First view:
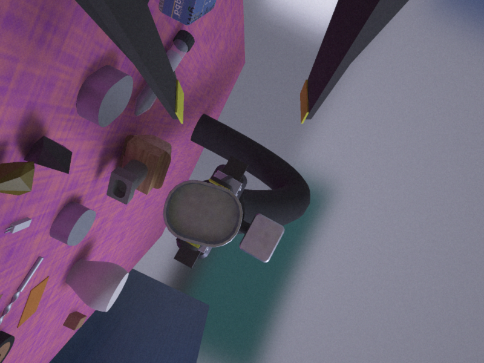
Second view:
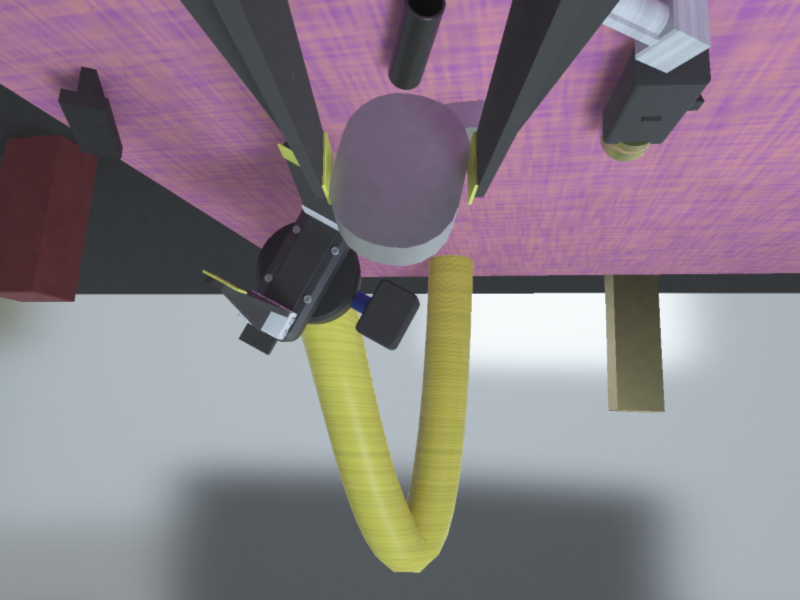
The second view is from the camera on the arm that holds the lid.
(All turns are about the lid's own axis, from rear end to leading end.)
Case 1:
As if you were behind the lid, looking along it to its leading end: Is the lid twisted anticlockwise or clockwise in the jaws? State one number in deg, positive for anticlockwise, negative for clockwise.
-13

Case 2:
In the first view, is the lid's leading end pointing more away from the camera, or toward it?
toward
